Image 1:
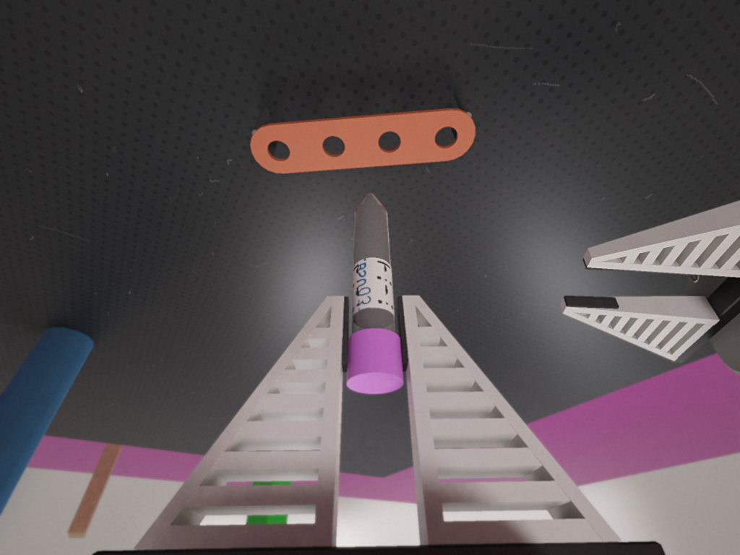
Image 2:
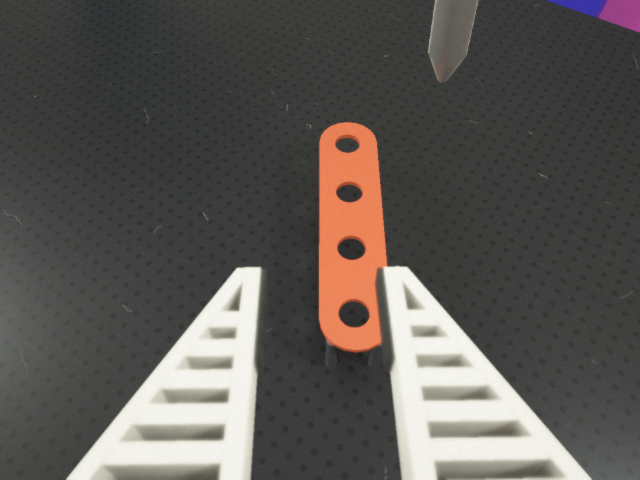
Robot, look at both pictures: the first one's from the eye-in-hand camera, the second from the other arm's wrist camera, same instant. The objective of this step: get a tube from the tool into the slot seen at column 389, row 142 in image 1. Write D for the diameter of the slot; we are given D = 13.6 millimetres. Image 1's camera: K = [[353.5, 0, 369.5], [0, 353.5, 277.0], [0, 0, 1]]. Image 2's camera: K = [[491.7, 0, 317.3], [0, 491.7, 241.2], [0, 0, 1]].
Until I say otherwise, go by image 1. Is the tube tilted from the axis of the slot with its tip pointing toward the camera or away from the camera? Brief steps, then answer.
If it were straight, the tube would be seen about 36° from end-on
It's seen about 39° from end-on
Its back end leans 39 - 36 = 3° away from the camera, so its tip points toward the camera
Answer: toward
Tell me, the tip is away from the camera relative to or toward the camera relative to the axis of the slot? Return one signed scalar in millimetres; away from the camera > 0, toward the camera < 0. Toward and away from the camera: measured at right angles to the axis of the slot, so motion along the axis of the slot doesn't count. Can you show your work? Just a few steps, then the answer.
Image 1: tip at [370, 196], slot at [389, 142]
Image 2: tip at [442, 79], slot at [351, 247]
Let g be the gap along the axis, d the offset away from image 1's camera, and s the offset to the right in image 1
s ≈ -10.5 mm
In image 1 it looks 18.1 mm out along the axis: 0.47 g + 0.88 d + 0.04 s = 18.1
In image 2 it looks 58.5 mm out along the axis: 0.54 g - 0.1 d - 0.84 s = 58.5
Solving: g = 87.3 mm, d = -25.6 mm
Answer: -25.6
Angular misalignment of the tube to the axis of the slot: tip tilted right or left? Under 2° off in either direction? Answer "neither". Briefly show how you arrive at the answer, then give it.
Tip at [370, 196]
50 mm back along its center line: [373, 307]
If it were straight, that would be at [372, 301]
The difference has a component of 0.5 px left
At about 3.45 px/mm, that's 0.5 / 3.45 = 0.1 mm
Its back end leans asin(0.1 / 50) = 0° that way
Answer: neither
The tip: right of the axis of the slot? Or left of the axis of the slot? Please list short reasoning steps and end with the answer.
Tip at [370, 196], slot at [389, 142]
Gap along the axis ≈ 87.6 mm
Pushed straight in, it lands at [367, 98]
Its miss has a component of 18.5 px left
Scale that way ≈ 1.76 px/mm
Offset = 18.5 / 1.76 = 10.5 mm
Answer: left
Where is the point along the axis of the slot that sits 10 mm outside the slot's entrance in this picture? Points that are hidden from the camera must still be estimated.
[390, 151]
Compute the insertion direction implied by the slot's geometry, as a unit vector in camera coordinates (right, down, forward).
[-0.01, -0.75, 0.66]
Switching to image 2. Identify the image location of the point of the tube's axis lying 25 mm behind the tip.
[455, 9]
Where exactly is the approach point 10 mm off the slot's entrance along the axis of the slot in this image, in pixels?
[352, 235]
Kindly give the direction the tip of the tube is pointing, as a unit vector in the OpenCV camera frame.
[0.06, 0.55, 0.84]
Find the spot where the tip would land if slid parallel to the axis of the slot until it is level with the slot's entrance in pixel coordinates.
[405, 228]
